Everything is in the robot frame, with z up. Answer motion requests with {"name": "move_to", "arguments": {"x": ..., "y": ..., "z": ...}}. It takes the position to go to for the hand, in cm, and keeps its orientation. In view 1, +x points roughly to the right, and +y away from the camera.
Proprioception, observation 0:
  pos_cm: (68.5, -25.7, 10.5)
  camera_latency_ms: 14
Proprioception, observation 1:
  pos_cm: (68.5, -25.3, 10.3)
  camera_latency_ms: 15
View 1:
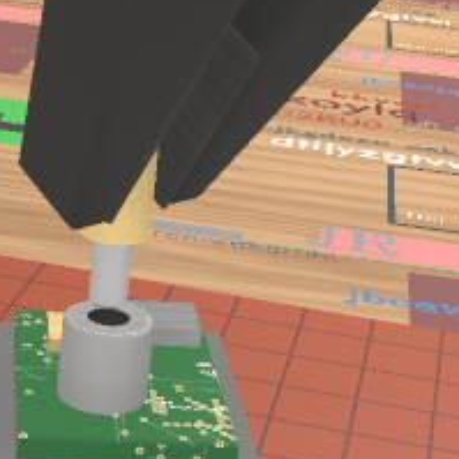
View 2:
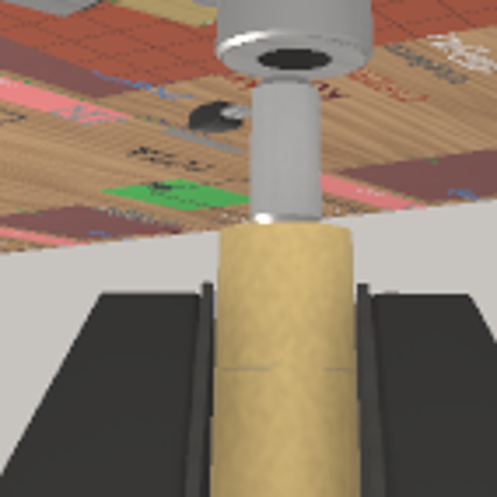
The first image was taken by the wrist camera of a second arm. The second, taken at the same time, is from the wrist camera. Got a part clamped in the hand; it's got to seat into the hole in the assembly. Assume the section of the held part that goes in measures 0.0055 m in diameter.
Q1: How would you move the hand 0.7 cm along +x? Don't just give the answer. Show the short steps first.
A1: Now at (68.5, -25.3, 10.3)
Move by (0.7, 0.0, 0.0)
x: 68.5 + 0.7 = 69.2
y: -25.3 + 0.0 = -25.3
z: 10.3 + 0.0 = 10.3
Answer: {"name": "move_to", "arguments": {"x": 69.2, "y": -25.3, "z": 10.3}}

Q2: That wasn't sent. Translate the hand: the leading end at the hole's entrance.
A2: {"name": "move_to", "arguments": {"x": 68.5, "y": -25.4, "z": 10.2}}
